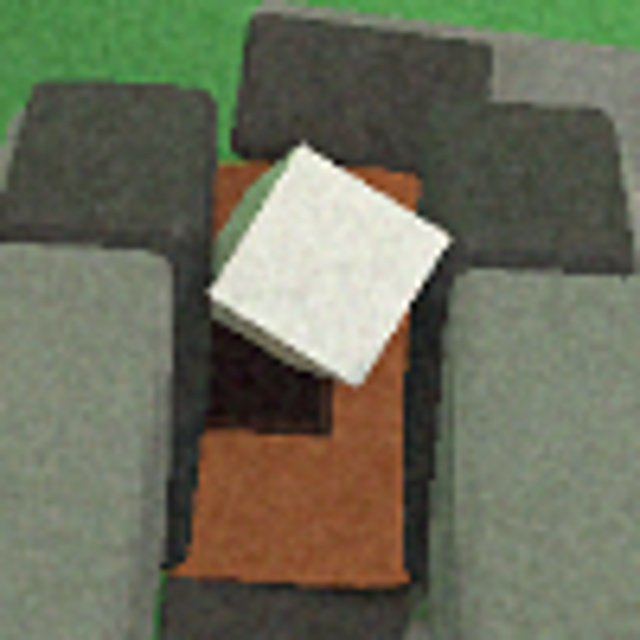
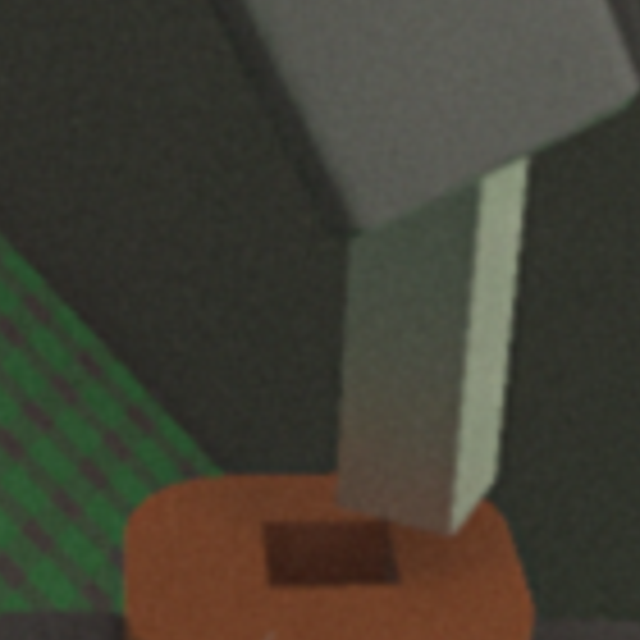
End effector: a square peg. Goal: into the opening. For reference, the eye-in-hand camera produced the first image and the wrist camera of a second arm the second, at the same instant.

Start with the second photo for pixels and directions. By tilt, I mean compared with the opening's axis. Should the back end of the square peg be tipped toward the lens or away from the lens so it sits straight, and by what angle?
Away from the lens, 2°
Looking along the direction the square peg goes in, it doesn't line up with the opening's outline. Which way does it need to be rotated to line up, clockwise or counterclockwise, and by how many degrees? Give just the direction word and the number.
counterclockwise 29
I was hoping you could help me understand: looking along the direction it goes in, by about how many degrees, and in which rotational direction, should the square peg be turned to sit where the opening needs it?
29° counterclockwise
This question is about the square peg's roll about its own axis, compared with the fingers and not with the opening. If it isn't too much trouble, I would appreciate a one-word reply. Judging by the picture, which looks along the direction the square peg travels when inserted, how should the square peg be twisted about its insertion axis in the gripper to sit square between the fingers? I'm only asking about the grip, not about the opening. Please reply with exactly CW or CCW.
CCW
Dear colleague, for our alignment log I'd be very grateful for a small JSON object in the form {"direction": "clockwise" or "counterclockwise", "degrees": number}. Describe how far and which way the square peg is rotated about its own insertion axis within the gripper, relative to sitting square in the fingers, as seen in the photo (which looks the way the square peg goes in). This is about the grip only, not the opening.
{"direction": "clockwise", "degrees": 29}
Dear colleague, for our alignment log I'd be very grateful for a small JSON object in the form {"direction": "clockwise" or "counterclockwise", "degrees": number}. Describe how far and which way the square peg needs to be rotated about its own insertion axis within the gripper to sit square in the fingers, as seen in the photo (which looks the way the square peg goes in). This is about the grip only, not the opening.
{"direction": "counterclockwise", "degrees": 29}
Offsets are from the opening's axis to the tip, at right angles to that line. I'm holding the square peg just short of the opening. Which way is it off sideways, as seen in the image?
Right.
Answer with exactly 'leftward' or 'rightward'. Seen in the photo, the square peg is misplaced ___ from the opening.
rightward
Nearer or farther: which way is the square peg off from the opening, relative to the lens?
Farther
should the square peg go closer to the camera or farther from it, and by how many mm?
closer to the camera, 0.8 mm
